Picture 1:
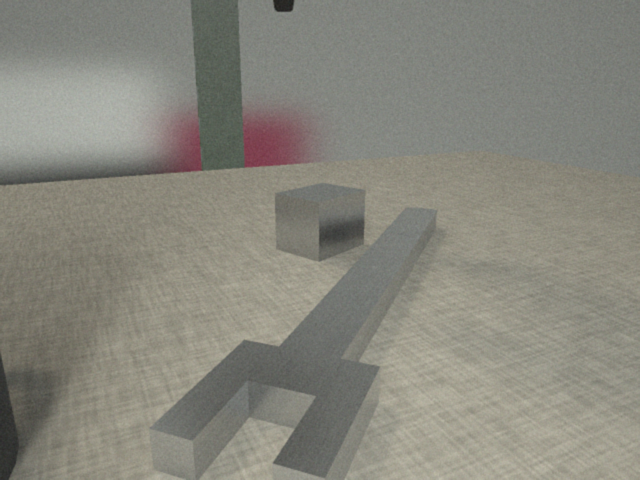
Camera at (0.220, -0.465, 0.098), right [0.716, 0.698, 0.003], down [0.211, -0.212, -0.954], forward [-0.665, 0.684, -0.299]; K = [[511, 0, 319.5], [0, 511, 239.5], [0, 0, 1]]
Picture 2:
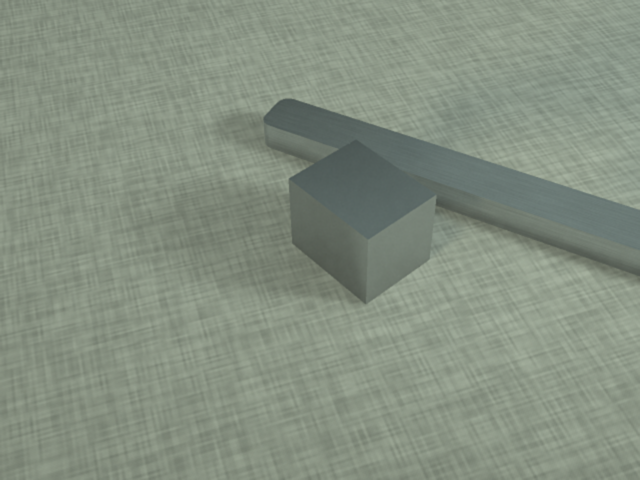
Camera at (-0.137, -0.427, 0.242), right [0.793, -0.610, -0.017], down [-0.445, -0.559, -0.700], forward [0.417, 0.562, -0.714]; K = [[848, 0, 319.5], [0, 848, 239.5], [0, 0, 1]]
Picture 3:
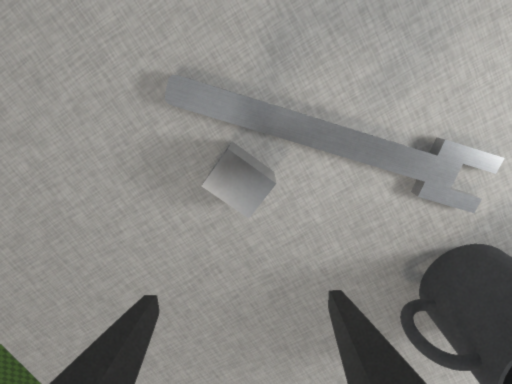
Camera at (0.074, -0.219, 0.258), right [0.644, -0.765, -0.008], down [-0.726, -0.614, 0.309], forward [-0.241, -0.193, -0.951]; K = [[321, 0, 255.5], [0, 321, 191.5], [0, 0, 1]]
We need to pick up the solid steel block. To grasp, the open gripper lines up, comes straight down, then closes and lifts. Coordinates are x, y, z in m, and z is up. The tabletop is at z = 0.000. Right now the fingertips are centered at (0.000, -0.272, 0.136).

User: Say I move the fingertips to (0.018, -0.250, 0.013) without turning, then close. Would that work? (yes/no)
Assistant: yes
